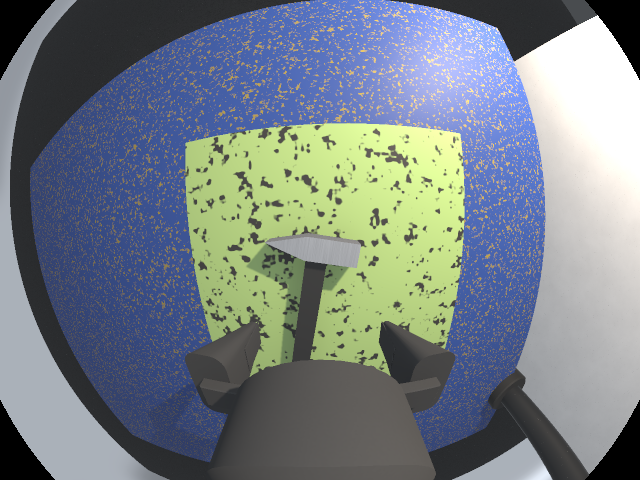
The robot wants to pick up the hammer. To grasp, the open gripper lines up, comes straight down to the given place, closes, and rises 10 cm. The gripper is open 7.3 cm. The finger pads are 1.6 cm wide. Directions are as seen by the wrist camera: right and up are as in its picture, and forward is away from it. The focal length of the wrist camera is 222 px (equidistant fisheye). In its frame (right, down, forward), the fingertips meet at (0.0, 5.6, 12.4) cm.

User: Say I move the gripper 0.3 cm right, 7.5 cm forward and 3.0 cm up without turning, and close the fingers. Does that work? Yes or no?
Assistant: Yes

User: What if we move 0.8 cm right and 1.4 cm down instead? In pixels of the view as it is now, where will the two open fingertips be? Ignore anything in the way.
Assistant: (274, 353) and (390, 350)

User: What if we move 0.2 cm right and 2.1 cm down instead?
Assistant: (265, 361) and (379, 360)
